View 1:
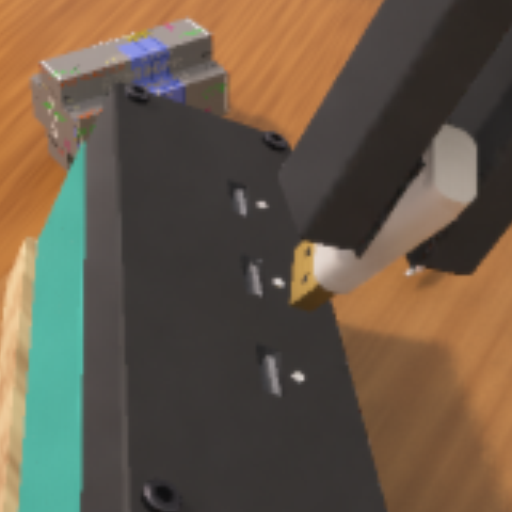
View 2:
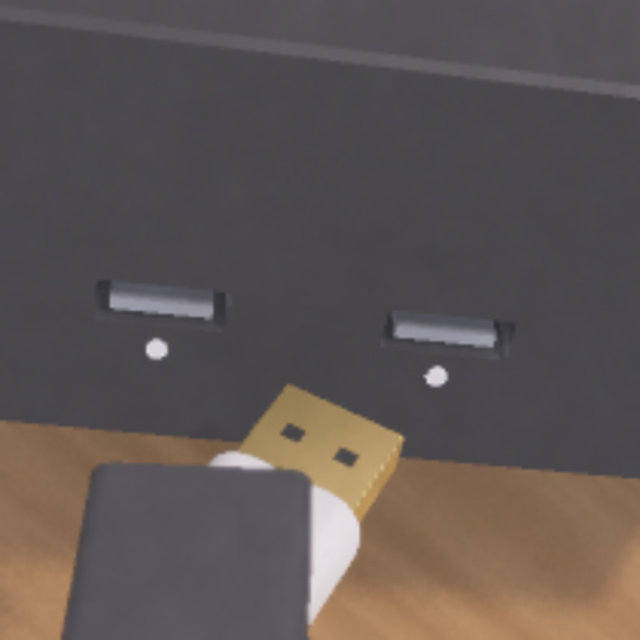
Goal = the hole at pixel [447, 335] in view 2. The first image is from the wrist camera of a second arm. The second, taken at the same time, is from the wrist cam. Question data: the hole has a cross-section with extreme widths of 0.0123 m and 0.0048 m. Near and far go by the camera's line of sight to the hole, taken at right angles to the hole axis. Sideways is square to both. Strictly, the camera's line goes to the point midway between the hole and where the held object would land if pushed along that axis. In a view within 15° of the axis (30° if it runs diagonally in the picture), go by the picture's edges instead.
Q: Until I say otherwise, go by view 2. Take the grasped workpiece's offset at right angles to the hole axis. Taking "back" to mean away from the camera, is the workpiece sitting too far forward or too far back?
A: too far back

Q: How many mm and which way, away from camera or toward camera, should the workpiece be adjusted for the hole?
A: 1.8 mm toward the camera.

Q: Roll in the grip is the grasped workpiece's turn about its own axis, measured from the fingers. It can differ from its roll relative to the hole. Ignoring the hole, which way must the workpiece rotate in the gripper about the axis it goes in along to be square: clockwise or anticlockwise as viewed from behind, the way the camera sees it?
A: anticlockwise

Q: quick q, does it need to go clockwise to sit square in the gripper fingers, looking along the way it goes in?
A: no

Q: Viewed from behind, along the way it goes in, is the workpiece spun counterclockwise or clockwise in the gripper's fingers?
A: clockwise

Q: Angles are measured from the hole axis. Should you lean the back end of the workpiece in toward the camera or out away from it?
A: away

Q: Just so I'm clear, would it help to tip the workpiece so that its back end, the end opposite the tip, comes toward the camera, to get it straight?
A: No

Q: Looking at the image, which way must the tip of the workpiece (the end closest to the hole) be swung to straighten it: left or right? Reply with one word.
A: left

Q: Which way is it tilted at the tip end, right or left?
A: right

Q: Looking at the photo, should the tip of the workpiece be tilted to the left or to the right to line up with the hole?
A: To the left.

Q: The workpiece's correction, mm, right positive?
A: 10.7 mm
